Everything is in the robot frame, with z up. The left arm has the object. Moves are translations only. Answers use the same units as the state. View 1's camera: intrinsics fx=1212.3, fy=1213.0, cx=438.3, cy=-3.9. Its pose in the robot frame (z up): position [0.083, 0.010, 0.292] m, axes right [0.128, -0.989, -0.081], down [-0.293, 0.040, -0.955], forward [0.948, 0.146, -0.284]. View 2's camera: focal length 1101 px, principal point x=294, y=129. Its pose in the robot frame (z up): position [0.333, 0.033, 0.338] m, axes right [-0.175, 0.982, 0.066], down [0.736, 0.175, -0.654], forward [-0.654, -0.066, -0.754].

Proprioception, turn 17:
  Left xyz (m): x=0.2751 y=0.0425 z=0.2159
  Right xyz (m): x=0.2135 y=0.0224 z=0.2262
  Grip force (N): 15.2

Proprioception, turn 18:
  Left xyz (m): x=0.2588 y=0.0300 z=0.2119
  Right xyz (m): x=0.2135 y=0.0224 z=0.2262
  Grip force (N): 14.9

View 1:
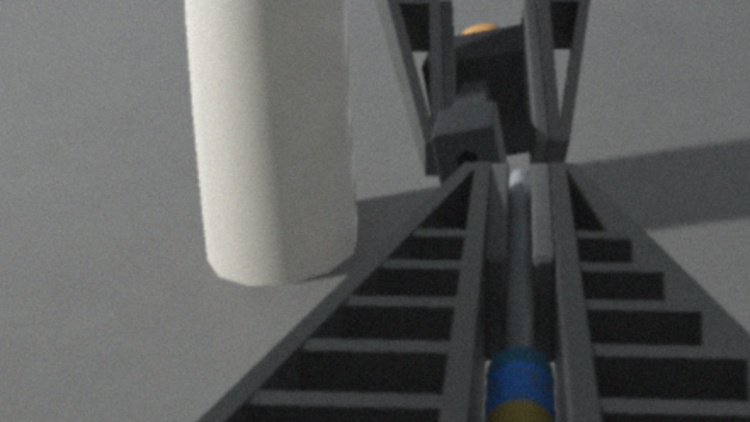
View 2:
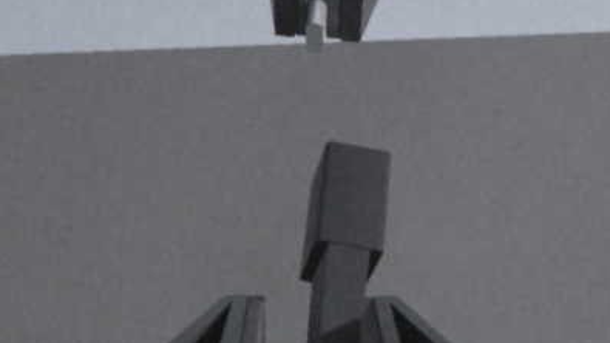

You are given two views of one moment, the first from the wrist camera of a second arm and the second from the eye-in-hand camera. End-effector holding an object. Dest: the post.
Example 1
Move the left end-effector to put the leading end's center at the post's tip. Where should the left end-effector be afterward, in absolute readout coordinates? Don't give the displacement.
x=0.2405 y=0.0215 z=0.2177
